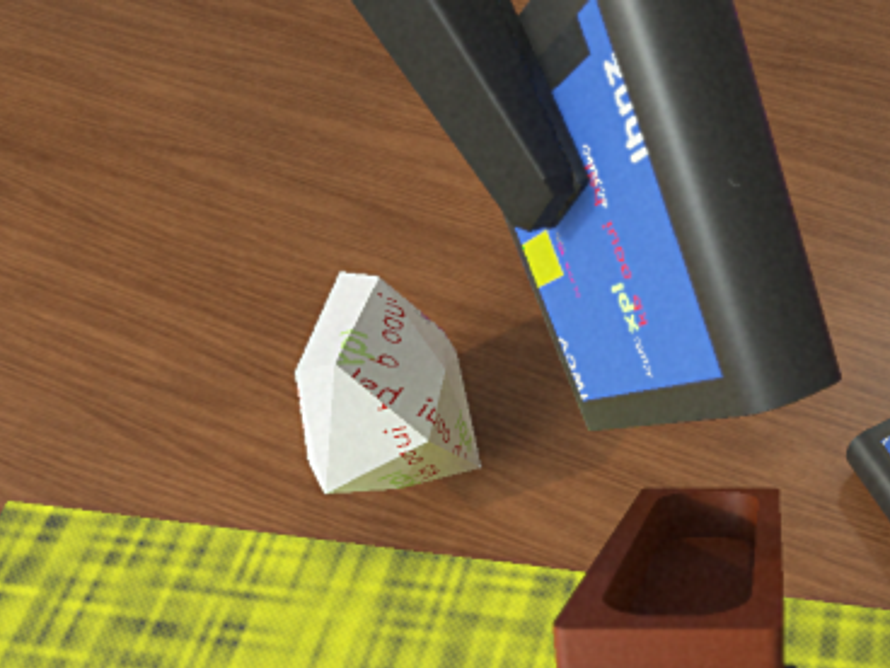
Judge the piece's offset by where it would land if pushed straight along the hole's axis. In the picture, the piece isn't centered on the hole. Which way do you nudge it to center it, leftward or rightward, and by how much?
Leftward, 1 mm

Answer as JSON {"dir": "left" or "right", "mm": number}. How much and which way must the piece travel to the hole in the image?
{"dir": "left", "mm": 1}

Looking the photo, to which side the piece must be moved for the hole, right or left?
Left

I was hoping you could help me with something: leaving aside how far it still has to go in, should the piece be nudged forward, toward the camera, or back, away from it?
forward

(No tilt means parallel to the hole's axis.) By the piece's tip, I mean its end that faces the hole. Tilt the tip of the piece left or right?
Left

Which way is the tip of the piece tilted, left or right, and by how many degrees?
Right, 18 degrees
